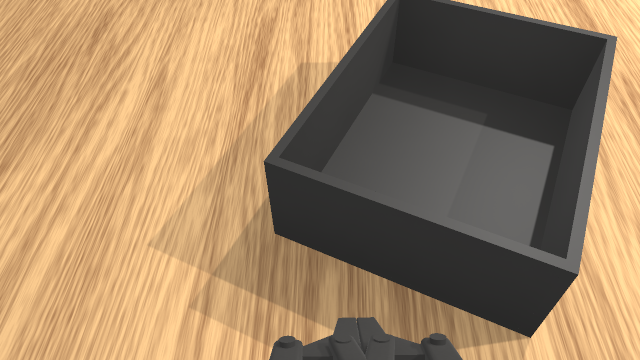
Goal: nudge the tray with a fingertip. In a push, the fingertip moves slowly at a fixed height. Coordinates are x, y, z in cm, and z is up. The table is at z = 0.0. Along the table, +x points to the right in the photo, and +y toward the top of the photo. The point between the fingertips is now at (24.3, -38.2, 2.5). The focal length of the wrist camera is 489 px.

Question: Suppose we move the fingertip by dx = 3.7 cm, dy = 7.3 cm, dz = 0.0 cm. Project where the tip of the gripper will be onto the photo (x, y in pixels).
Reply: (436, 167)

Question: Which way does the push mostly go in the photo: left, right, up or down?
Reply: up

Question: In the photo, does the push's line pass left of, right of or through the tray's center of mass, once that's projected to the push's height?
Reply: Through it

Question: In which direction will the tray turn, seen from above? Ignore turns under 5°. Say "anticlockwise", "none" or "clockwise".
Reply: none
